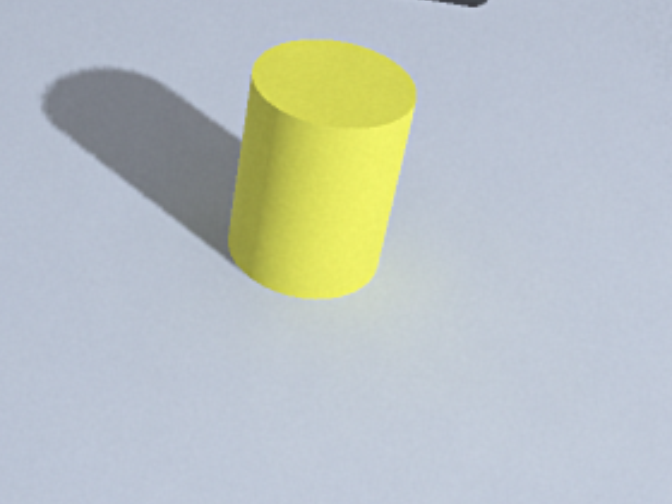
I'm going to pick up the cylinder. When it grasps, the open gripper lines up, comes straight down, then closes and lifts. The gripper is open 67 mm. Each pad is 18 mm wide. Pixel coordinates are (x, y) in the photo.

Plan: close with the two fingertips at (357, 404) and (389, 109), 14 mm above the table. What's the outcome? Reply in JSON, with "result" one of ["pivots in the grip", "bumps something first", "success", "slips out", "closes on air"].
{"result": "success"}
